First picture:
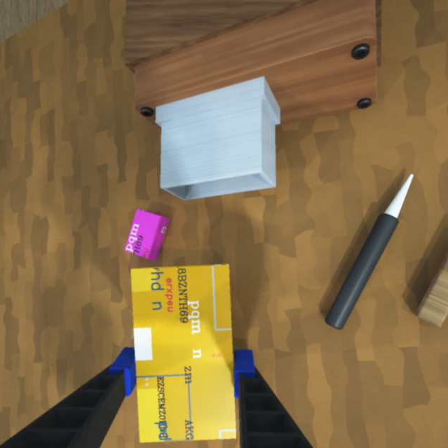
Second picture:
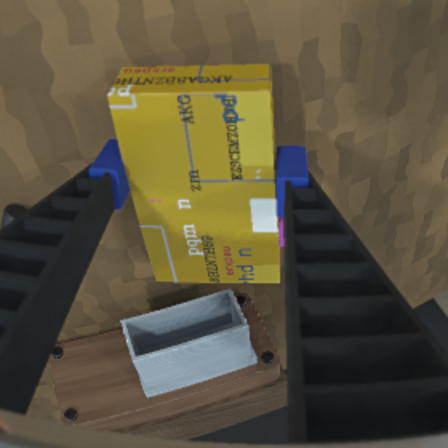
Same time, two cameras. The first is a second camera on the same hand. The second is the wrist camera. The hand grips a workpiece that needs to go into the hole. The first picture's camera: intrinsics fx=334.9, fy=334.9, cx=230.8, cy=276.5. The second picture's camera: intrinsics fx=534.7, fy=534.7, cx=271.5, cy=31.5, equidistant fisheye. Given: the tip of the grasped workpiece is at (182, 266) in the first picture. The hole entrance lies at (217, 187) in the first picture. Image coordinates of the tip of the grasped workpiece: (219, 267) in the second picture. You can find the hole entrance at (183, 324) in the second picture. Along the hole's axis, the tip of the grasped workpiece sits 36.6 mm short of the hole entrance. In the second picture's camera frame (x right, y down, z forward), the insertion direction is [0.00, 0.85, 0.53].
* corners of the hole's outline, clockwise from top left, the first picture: (165, 188), (259, 173), (271, 186), (184, 199)
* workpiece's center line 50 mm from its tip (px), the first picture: (187, 367)
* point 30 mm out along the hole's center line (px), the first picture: (217, 250)
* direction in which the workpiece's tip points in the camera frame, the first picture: [-0.04, -1.00, -0.04]
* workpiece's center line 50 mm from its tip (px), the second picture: (202, 167)
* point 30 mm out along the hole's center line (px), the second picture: (173, 289)
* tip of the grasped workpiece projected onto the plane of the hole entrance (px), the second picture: (225, 312)
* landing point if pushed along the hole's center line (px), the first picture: (183, 192)
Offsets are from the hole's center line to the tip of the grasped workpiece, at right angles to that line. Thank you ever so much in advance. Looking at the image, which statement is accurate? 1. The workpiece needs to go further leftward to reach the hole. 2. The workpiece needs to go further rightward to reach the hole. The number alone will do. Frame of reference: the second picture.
1
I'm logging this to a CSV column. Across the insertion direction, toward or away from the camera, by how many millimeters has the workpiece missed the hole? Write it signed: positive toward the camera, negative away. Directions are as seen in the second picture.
-2.0
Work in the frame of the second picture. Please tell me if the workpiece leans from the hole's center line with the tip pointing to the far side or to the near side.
near side
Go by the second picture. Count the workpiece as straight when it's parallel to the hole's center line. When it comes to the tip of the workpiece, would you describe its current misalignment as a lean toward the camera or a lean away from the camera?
Toward
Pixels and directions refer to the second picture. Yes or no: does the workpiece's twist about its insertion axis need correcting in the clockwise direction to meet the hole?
No
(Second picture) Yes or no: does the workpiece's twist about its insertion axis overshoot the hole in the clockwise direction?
Yes
